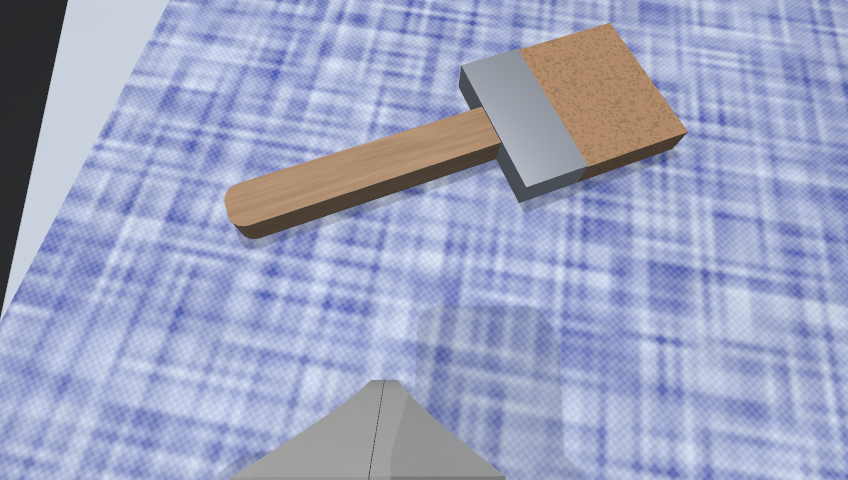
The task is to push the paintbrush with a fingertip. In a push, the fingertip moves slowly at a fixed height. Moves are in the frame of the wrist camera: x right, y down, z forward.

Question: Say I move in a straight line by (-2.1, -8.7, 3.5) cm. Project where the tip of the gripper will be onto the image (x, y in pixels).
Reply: (339, 139)

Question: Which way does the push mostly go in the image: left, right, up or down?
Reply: up

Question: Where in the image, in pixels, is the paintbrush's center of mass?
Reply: (501, 129)

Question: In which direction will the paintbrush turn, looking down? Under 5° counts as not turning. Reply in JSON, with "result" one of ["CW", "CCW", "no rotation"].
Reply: {"result": "CW"}
